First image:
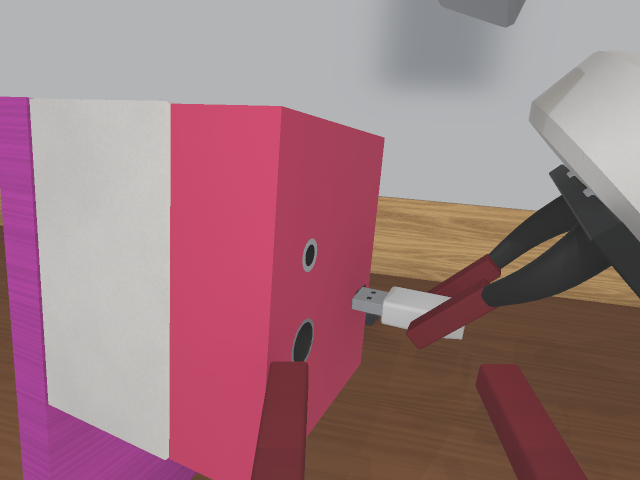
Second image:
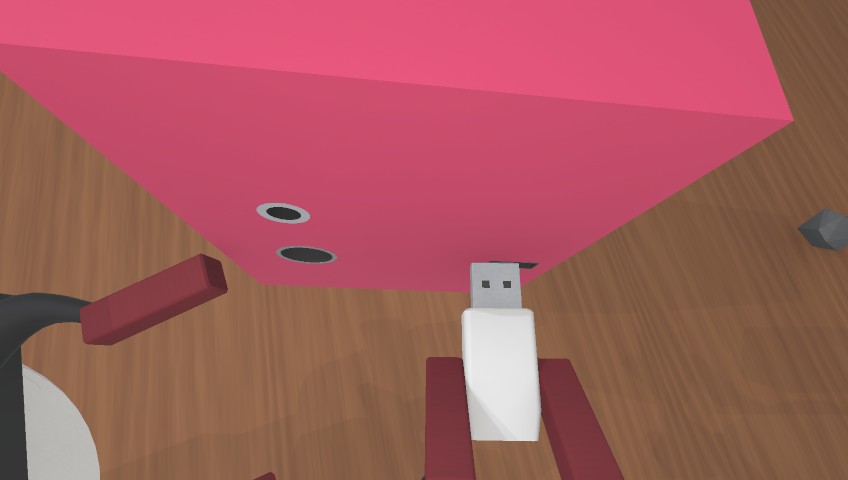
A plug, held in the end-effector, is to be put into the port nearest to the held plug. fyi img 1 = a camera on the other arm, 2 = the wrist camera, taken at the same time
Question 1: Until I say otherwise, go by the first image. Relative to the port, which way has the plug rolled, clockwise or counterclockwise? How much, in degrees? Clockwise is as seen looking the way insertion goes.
counterclockwise, 7.4°
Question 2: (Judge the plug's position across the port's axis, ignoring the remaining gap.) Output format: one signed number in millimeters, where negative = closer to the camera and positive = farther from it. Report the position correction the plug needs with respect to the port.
4.5
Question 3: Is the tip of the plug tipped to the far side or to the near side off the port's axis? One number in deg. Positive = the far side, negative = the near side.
0.2
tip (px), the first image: [356, 297]
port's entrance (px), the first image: [360, 294]
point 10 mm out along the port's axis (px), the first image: [384, 299]
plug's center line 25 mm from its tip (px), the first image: [421, 311]
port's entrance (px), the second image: [511, 264]
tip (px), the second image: [493, 264]
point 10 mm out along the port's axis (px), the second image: [514, 303]
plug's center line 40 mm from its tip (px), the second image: [502, 437]
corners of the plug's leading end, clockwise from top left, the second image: [471, 262], [519, 262], [515, 267], [469, 266]
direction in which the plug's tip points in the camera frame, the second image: [0.01, -0.94, 0.34]
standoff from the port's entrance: 0.02 cm
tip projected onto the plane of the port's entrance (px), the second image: [493, 264]
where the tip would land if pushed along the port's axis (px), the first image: [356, 297]
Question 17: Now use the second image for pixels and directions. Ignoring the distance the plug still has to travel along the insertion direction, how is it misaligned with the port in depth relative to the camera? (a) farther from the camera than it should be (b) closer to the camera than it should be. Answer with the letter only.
b
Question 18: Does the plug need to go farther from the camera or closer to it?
Farther from the camera, by 1.5 mm.
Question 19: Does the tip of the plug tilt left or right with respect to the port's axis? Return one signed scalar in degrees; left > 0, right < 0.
0.0
